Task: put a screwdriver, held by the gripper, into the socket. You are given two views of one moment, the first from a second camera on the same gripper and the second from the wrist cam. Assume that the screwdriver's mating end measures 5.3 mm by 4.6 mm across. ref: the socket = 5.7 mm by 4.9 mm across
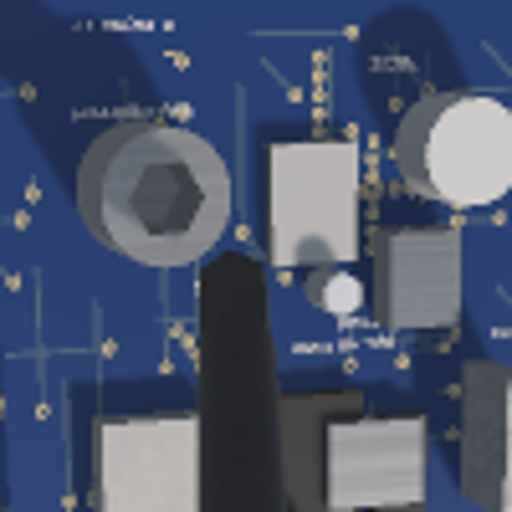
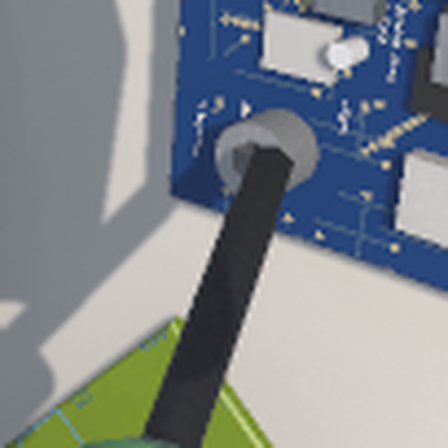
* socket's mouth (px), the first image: (167, 198)
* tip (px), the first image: (233, 281)
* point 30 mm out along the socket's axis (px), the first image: (311, 250)
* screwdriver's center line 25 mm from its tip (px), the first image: (240, 463)
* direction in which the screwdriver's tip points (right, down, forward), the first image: [-0.02, -0.62, 0.78]
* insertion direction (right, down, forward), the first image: [-0.32, -0.33, 0.89]
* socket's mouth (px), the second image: (251, 162)
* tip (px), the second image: (271, 161)
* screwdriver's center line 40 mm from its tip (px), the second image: (176, 426)
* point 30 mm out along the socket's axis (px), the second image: (97, 244)
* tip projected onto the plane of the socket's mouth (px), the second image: (294, 149)
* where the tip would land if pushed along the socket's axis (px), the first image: (211, 271)
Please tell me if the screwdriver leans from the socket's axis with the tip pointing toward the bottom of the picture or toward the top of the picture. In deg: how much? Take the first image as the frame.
up, 23.2°
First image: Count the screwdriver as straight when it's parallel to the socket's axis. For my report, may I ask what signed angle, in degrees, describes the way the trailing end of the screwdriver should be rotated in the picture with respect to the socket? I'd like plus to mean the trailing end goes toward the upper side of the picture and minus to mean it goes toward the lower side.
+23.2°
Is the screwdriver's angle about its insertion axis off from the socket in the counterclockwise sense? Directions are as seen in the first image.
No.
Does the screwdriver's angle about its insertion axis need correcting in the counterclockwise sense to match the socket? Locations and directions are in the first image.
Yes.
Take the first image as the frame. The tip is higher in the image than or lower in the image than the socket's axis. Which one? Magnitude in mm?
lower, 3.6 mm
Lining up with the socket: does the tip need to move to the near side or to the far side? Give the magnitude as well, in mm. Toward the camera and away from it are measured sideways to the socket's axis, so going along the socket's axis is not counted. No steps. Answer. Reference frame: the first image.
near side, 5.0 mm
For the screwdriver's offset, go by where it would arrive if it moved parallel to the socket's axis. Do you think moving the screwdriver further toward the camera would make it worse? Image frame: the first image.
No
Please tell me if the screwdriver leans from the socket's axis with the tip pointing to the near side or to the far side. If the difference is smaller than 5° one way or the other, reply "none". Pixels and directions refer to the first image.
far side
